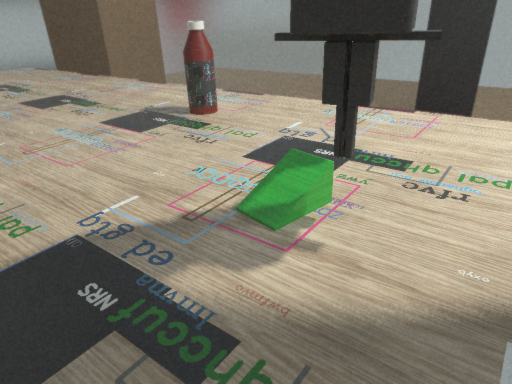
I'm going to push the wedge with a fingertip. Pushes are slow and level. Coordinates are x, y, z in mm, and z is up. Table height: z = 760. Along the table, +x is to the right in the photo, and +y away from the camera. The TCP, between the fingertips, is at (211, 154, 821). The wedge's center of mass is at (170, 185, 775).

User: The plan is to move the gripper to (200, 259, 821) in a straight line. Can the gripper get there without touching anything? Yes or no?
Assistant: Yes
